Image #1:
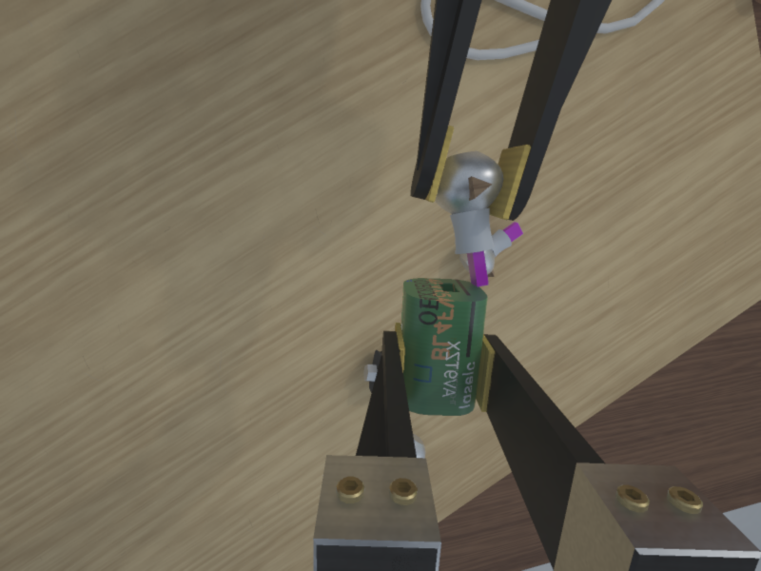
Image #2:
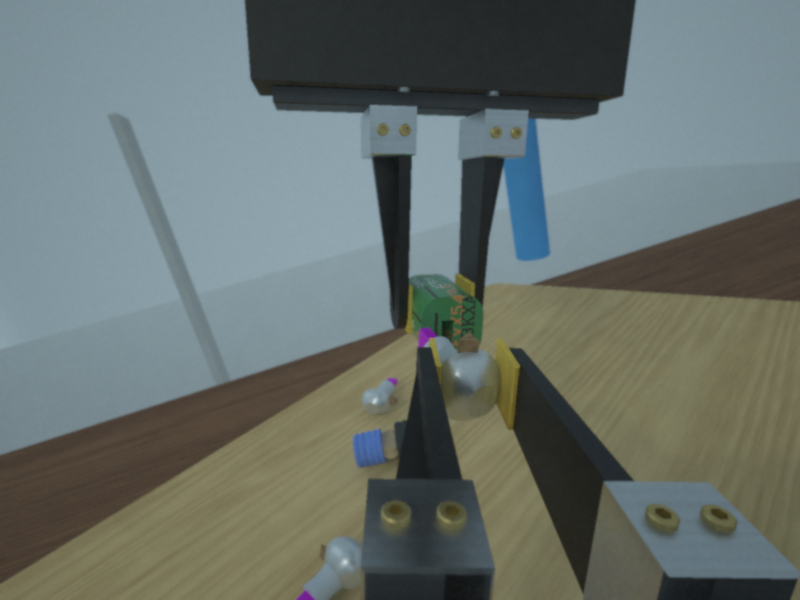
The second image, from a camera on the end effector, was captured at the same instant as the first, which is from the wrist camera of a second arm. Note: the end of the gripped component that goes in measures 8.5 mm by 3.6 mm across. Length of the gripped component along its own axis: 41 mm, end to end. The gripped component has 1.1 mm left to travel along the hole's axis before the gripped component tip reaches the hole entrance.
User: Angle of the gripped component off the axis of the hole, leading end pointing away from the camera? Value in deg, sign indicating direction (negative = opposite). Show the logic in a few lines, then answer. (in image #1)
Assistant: If it were straight, the gripped component would be seen about 76° from end-on
It's seen about 81° from end-on
Its rear end leans 81 - 76 = 5° farther from the camera, so its leading end points closer to the camera
Answer: -5

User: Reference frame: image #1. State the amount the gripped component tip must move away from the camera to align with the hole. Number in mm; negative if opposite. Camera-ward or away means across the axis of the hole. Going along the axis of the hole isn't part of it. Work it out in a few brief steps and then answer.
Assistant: Image #1: leading end at (479, 284), hole at (448, 287)
Image #2: leading end at (422, 337), hole at (447, 332)
Let g be the gap along the axis, d the offset away from image #1's camera, and s the offset to the right in image #1
s ≈ 9.5 mm
In image #1 it looks 1.8 mm out along the axis: 0.96 g + 0.26 d - 0.01 s = 1.8
In image #2 it looks -8.2 mm across the axis (right is positive): -0.81 d - 0.58 s = -8.2
Solving: g = 1.1 mm, d = 3.3 mm
Answer: -3.3

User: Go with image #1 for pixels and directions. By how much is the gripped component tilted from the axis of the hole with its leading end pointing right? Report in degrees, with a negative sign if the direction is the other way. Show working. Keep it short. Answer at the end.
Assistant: Leading end at (479, 284)
30 mm back along its center line: (466, 190)
If it were straight, that would be at (490, 188)
The difference has a component of 23.4 px left
At about 3.34 px/mm, that's 23.4 / 3.34 = 7.0 mm
Its rear end leans asin(7.0 / 30) = 13° that way, so its leading end points right
Answer: 13
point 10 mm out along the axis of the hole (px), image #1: (451, 256)
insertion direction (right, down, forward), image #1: [-0.04, 0.96, 0.26]
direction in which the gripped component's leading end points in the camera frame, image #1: [0.17, 0.98, 0.12]
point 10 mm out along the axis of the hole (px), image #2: (455, 342)
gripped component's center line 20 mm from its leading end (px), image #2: (448, 365)
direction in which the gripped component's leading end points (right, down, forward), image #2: [-0.38, -0.39, 0.84]
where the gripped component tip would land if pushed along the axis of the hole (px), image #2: (422, 336)
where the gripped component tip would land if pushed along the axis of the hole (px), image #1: (479, 287)

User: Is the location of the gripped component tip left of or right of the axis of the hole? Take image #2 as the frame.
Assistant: left
